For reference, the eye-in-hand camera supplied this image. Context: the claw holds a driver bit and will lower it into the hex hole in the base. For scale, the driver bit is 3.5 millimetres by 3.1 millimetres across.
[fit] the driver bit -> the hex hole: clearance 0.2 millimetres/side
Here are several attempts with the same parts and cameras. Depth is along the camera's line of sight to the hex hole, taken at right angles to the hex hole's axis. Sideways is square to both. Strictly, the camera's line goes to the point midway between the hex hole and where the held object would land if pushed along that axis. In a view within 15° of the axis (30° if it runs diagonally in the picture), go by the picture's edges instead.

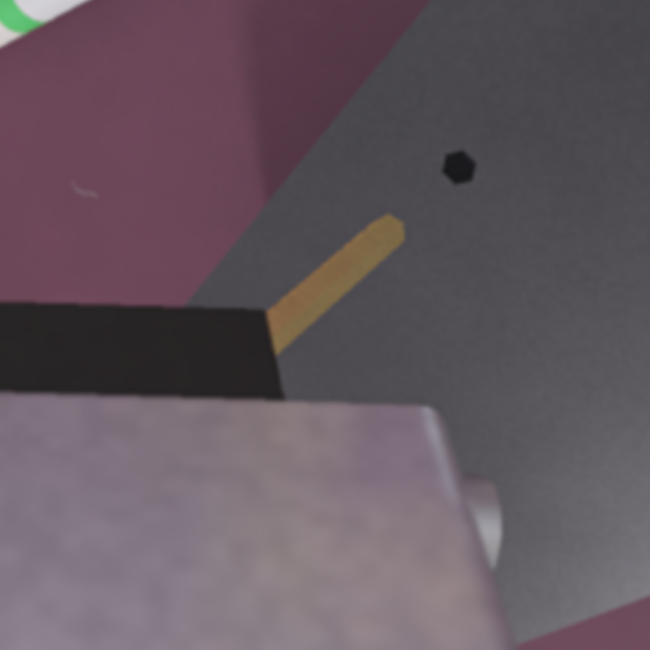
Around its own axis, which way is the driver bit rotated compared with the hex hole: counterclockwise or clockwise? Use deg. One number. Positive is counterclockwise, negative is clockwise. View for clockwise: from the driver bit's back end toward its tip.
16
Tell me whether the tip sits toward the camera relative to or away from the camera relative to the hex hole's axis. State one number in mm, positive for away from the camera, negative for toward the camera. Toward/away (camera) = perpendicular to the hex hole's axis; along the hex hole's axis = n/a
0.1
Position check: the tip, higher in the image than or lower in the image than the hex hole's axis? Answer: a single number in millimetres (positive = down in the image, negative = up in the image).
0.1
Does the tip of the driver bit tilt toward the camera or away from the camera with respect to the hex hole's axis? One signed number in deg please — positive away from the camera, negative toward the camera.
5
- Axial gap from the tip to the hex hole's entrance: 14.6 mm

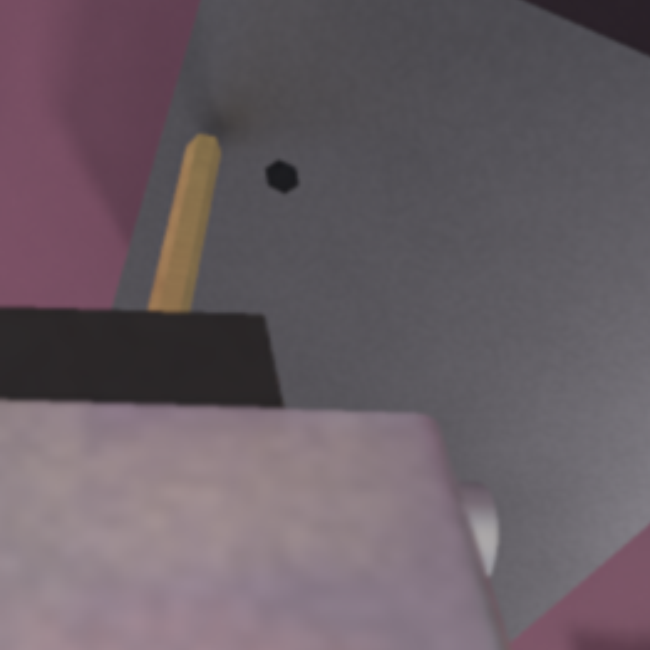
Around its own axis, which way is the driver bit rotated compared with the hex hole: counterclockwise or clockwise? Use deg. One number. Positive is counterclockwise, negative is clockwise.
6
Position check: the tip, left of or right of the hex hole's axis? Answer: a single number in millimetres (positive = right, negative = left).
-8.1
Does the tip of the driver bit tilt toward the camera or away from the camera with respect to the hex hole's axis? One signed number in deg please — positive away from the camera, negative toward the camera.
11
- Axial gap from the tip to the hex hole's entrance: 1.8 mm

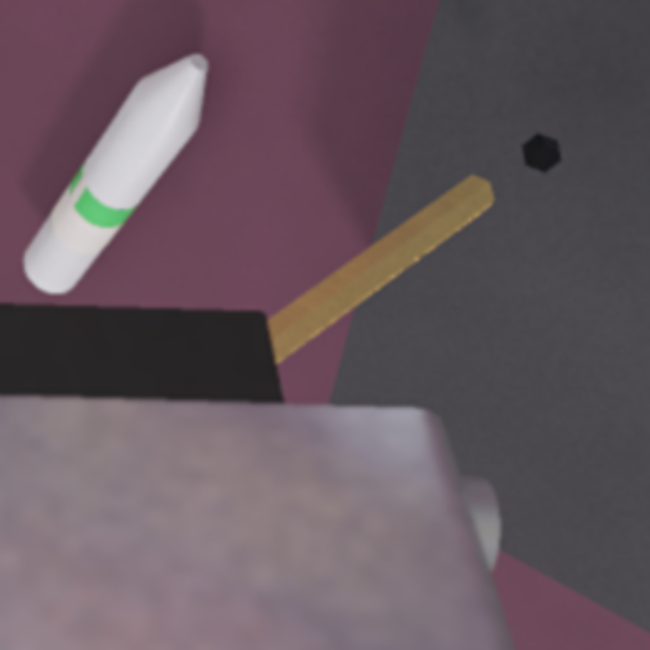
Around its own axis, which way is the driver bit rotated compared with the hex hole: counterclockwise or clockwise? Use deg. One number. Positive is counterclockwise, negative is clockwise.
6
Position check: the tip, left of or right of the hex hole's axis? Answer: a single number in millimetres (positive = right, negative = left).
-1.6
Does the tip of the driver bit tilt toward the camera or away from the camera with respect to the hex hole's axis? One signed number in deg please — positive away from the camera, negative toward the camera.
-4
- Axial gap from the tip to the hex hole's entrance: 9.3 mm

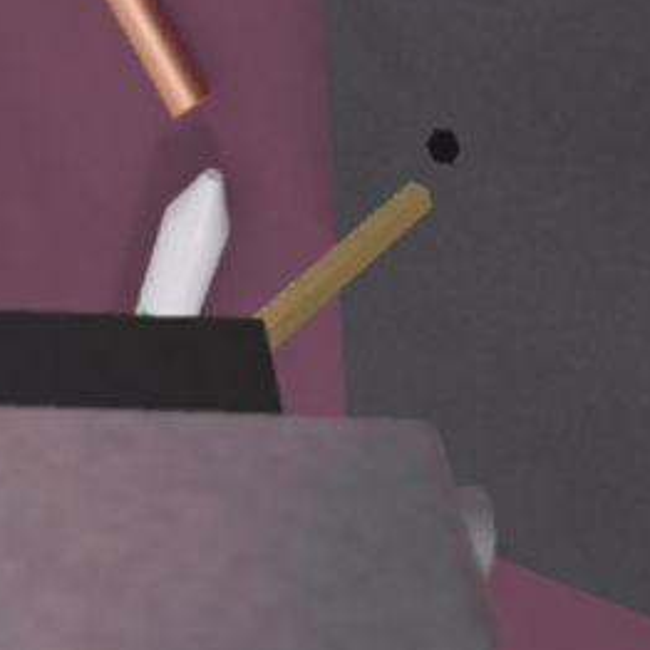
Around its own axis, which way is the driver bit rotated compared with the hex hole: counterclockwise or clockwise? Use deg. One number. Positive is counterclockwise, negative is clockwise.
-18
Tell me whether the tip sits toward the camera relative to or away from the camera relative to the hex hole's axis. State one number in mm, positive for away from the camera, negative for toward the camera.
-1.5
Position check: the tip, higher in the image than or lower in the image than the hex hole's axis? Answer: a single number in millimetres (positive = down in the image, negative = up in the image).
2.5
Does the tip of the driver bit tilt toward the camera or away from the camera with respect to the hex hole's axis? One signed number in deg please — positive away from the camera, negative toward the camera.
4
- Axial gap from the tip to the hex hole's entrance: 9.0 mm

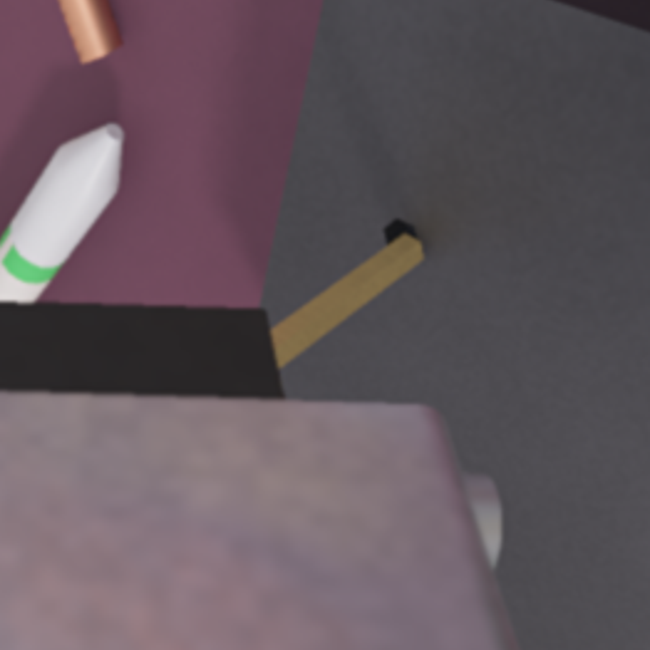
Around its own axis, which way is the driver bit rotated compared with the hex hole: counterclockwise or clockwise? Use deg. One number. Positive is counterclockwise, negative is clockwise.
0
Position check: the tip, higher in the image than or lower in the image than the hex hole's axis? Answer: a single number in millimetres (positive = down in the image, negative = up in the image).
1.5
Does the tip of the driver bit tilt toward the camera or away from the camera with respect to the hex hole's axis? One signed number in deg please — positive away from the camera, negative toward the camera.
5
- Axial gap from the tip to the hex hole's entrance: 0.6 mm

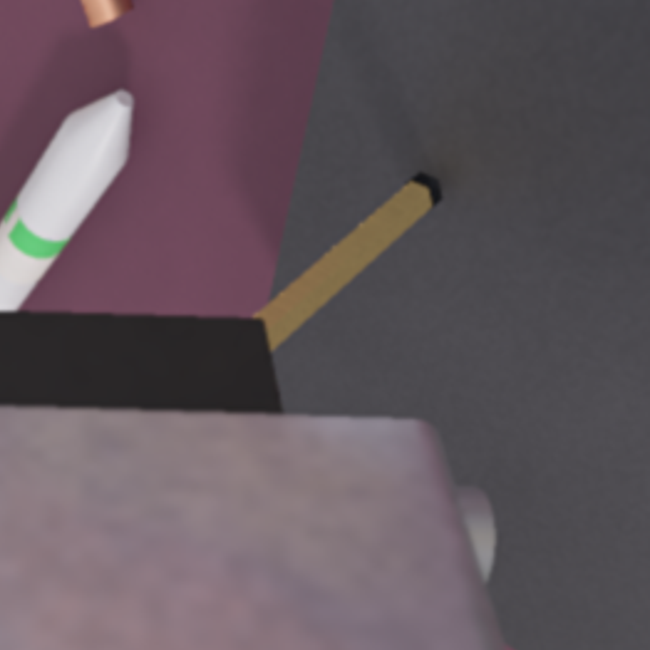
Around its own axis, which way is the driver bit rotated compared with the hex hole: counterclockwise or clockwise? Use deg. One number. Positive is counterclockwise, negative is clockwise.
0
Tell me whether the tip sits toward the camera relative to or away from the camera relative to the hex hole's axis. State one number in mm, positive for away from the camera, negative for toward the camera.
0.0
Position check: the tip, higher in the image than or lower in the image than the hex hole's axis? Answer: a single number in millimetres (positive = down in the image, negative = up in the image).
0.0
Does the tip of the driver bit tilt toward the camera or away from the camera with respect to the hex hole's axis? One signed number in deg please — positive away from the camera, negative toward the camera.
0
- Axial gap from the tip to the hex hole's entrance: 1.6 mm
